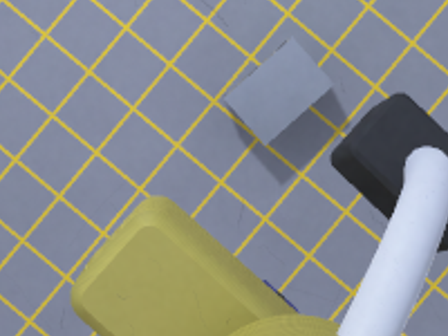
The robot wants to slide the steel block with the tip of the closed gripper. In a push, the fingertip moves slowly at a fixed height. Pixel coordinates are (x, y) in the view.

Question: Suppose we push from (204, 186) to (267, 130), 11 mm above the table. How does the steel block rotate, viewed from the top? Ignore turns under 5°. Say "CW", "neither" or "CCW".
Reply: CCW
